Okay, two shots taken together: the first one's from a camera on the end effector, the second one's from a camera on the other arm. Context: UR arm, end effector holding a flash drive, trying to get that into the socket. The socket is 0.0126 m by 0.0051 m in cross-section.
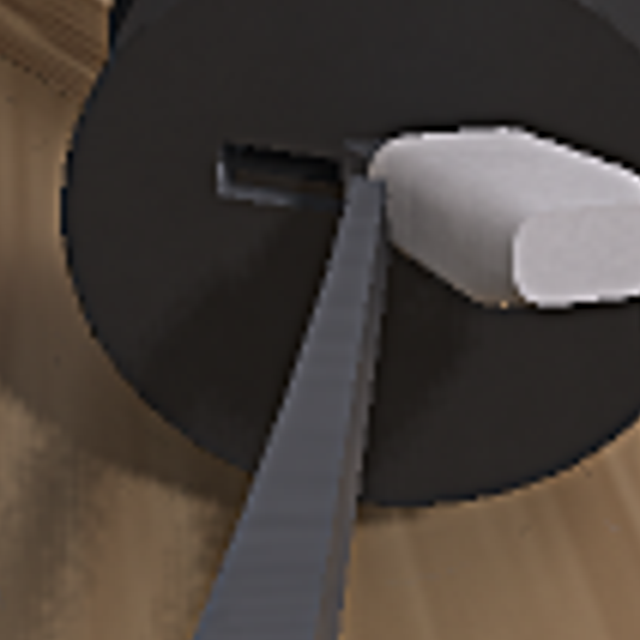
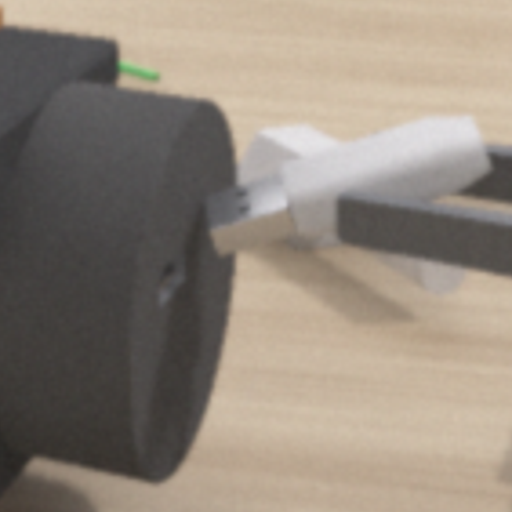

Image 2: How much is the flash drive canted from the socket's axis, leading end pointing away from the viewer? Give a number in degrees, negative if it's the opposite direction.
-7.5
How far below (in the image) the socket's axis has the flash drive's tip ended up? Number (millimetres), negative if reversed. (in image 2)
-7.9
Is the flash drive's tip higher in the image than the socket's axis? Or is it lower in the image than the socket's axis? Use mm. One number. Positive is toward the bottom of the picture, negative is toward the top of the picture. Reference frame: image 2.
-7.9
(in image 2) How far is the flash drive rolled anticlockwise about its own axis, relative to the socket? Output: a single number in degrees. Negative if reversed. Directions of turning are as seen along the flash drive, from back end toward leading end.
8.8
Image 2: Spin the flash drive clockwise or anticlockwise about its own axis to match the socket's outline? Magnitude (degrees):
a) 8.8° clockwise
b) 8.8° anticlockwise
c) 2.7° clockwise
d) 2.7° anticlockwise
a
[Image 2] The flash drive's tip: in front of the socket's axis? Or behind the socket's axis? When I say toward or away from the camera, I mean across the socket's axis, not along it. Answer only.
behind
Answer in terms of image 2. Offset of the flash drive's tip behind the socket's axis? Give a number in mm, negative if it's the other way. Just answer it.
7.3
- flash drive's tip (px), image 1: [412, 164]
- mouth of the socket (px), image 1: [293, 180]
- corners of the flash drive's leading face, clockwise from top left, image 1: [339, 142], [481, 131], [483, 185], [342, 197]
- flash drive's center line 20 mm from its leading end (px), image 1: [488, 202]
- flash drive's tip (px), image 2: [210, 226]
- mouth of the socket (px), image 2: [173, 275]
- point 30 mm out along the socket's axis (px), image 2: [386, 313]
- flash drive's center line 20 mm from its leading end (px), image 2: [343, 185]
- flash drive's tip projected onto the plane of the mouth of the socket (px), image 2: [193, 223]
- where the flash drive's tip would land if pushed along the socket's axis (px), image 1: [414, 149]
